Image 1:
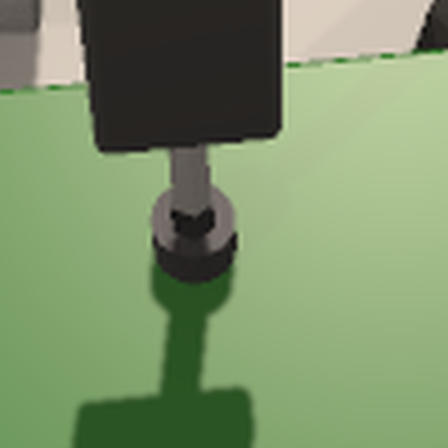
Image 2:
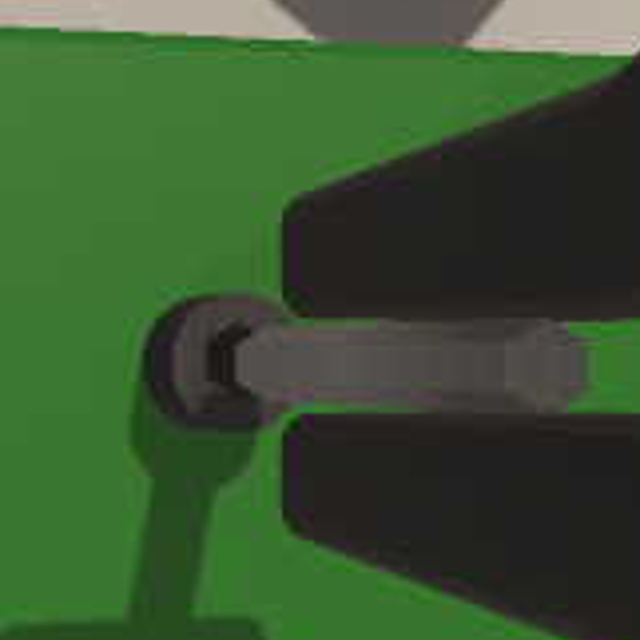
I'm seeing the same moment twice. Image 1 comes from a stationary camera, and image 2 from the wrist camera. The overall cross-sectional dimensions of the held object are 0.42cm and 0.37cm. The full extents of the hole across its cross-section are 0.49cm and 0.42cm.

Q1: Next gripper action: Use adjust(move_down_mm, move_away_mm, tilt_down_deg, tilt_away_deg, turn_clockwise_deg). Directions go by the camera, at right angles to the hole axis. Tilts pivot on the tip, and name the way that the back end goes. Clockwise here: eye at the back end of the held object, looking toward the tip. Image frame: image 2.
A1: adjust(-0.1, 0.0, 0, 0, 0)

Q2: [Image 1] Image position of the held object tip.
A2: [191, 198]

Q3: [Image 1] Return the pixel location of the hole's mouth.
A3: [193, 218]

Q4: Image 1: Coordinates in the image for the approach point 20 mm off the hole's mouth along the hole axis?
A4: [186, 120]

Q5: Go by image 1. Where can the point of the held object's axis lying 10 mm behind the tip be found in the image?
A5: [188, 150]

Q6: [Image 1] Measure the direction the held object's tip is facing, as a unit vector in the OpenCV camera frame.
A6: [-0.03, 0.37, 0.93]

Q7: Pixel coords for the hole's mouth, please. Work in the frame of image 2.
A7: [239, 362]

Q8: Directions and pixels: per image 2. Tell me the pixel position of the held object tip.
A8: [265, 363]

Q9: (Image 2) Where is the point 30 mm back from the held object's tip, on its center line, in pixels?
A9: [496, 366]

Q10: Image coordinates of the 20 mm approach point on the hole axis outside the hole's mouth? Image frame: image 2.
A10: [370, 362]

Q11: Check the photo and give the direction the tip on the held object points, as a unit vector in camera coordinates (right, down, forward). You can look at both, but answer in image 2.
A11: [-0.30, -0.01, 0.95]

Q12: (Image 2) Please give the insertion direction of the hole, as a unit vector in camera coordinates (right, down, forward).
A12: [-0.30, 0.00, 0.95]

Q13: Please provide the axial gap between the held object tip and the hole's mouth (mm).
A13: 4.5 mm

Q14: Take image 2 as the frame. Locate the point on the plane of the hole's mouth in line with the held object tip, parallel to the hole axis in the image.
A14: [239, 363]

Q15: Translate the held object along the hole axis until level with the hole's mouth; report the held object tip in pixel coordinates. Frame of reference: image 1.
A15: [193, 219]

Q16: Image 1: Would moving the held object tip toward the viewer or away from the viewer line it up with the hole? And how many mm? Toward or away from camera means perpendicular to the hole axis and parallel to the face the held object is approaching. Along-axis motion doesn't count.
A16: away, 0.1 mm
